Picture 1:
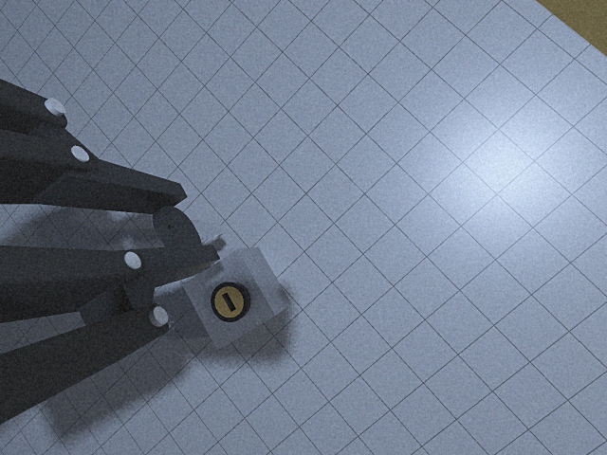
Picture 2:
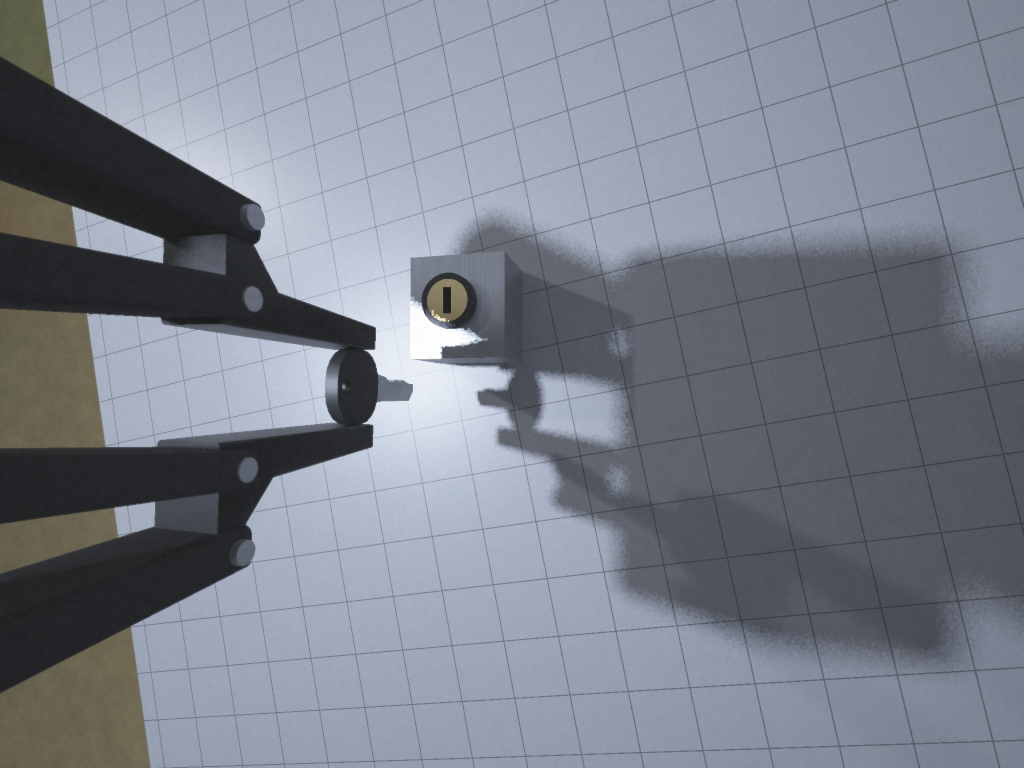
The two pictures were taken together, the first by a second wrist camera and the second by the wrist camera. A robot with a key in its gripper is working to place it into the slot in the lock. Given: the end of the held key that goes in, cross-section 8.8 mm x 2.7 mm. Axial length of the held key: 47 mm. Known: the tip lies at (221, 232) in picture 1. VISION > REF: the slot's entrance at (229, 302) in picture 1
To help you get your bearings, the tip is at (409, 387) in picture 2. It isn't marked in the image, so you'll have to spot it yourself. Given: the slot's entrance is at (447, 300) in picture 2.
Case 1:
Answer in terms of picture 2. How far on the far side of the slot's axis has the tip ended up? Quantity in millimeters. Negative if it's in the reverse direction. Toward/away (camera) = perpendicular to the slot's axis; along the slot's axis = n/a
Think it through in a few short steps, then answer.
Picture 2: tip at (409, 387), slot at (447, 300)
Picture 1: tip at (221, 232), slot at (229, 302)
Let g be the gap along the axis, d the offset away from picture 2's camera, and s the offset downward in picture 2
s ≈ 32.9 mm
In picture 2 it looks -1.5 mm out along the axis: 0.4 g + 0.89 d - 0.22 s = -1.5
In picture 1 it looks -8.2 mm out along the axis: 0.45 g - 0.89 d - 0.08 s = -8.2
Solving: g = 0.2 mm, d = 6.4 mm
=> 6.4

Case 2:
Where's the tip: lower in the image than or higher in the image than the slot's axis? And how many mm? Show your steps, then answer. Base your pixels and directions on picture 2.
Tip at (409, 387), slot at (447, 300)
Gap along the axis ≈ 0.1 mm
Pushed straight in, it lands at (409, 387)
Its miss has a component of 94.1 px toward the bottom of the picture
Scale that way ≈ 2.86 px/mm
Offset = 94.1 / 2.86 = 32.9 mm
=> 32.9 mm lower

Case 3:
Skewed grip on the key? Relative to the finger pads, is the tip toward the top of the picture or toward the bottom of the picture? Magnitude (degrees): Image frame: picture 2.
0 degrees

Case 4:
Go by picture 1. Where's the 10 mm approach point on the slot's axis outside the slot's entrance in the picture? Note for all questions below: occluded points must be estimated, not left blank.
(219, 306)

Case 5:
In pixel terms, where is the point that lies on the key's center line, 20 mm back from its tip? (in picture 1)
(199, 232)

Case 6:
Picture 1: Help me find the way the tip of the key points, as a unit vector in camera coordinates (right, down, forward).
[0.23, 0.02, 0.97]

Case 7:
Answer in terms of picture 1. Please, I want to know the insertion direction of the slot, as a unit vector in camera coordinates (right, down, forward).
[0.23, 0.02, 0.97]

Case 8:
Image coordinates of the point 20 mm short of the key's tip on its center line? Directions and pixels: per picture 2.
(381, 387)

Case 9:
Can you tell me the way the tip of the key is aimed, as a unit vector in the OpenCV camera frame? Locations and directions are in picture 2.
[0.23, 0.02, 0.97]

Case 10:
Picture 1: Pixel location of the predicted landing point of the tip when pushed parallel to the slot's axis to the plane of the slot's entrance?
(221, 232)
